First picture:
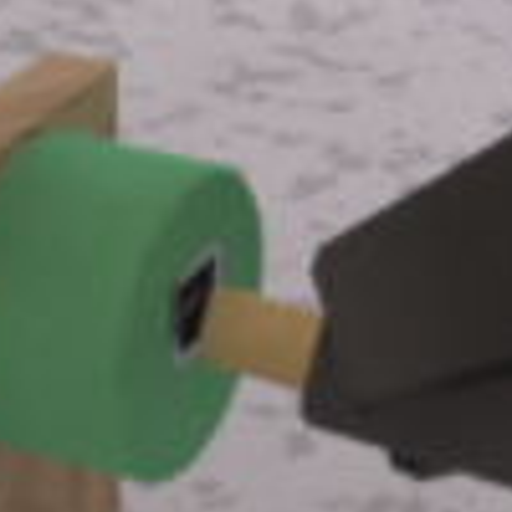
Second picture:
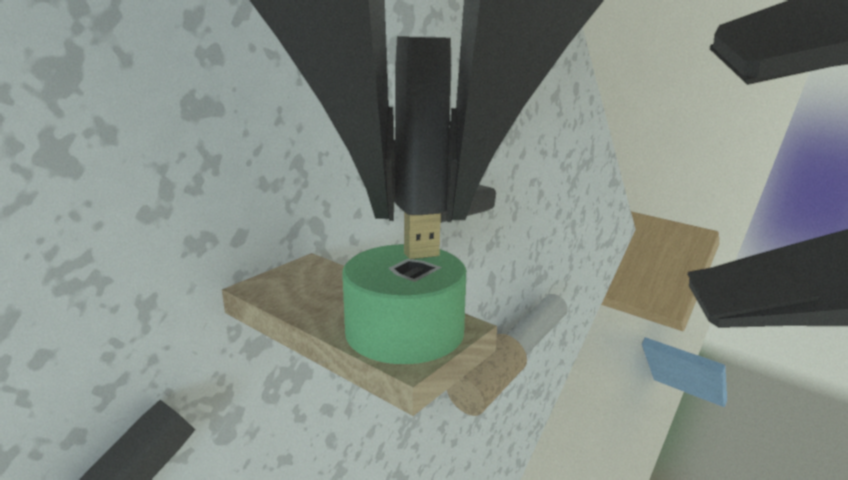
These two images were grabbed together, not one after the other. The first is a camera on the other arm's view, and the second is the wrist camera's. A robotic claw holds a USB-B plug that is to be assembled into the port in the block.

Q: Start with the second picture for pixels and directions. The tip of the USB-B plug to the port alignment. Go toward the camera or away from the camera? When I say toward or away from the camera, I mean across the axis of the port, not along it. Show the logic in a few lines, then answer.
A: The second picture: tip at (419, 253), port at (413, 269)
The first picture: tip at (218, 325), port at (195, 307)
Let g be the gap along the axis, d the offset away from the second picture's camera, and s the offset to the right in the second picture
s ≈ 1.6 mm
In the second picture it looks 4.1 mm out along the axis: 0.9 g + 0.43 d = 4.1
In the first picture it looks 1.1 mm across the axis (down is positive): 0.95 d - 0.32 s = 1.1
Solving: g = 3.7 mm, d = 1.7 mm
So: toward
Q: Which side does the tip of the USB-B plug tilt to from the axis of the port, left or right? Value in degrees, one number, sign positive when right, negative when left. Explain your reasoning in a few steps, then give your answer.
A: Tip at (419, 253)
50 mm back along its center line: (423, 47)
If it were straight, that would be at (421, 48)
The difference has a component of 2.0 px right
At about 4.44 px/mm, that's 2.0 / 4.44 = 0.5 mm
Its rear end leans asin(0.5 / 50) = 1° that way, so its tip points left
So: -1
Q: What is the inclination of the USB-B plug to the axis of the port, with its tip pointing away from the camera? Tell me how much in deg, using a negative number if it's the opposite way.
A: -3
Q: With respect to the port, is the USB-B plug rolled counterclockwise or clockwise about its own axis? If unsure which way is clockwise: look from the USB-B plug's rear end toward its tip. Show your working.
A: Across its tip, its midline runs from (404, 254) to (434, 251)
Matched to the port, that would run from (409, 257) to (429, 249)
So it's rolled about 31° clockwise
So: clockwise
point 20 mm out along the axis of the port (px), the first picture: (385, 351)
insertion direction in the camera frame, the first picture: [-0.93, -0.15, 0.34]
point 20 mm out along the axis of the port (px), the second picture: (413, 194)
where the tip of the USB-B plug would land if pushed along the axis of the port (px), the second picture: (419, 266)
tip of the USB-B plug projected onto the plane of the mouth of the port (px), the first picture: (184, 316)
